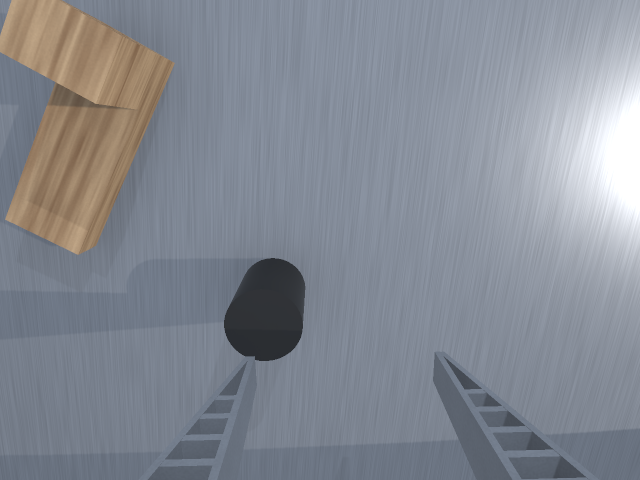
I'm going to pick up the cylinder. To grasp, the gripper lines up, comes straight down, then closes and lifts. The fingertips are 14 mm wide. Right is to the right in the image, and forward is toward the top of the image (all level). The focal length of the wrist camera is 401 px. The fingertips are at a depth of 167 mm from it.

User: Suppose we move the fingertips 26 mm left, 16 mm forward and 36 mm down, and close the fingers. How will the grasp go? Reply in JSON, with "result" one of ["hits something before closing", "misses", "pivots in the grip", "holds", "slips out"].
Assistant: {"result": "holds"}

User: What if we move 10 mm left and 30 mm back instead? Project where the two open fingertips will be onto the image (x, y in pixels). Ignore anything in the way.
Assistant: [234, 431] and [405, 427]

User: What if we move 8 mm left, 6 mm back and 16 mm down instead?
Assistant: [244, 363] and [406, 359]
